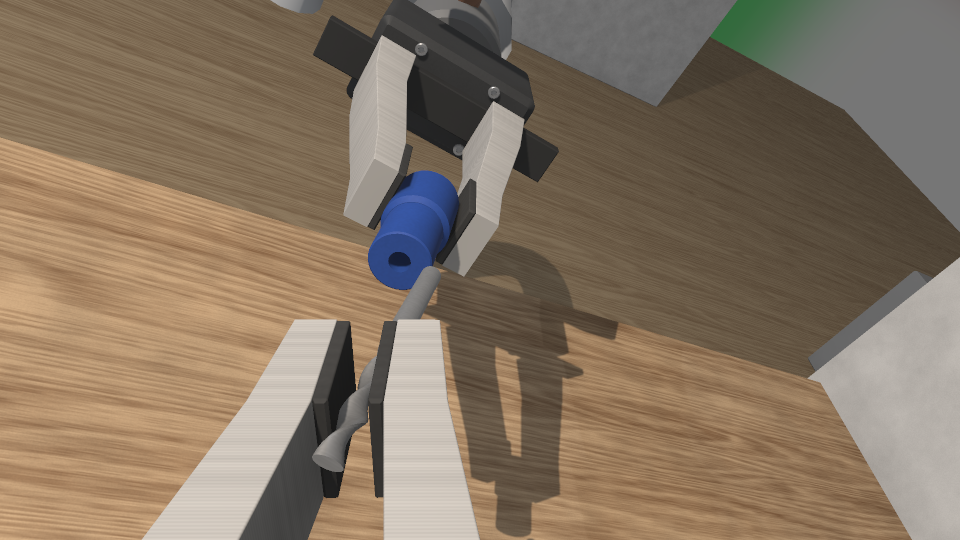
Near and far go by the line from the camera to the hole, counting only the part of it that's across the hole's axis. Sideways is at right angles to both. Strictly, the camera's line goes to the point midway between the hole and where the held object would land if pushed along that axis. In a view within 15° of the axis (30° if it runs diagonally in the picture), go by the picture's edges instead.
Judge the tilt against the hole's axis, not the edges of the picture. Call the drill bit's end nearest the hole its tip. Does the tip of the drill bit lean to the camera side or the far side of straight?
It leans to the far side, by 4.7°.
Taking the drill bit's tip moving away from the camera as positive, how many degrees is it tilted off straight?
4.7°
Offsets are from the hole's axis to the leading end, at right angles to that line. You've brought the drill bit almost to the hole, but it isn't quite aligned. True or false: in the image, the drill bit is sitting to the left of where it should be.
False
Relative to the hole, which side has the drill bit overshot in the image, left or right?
Right
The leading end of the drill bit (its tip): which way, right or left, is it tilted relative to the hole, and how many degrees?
Right, 4.2°
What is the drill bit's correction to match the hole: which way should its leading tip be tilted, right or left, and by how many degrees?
Left, 4.2 degrees
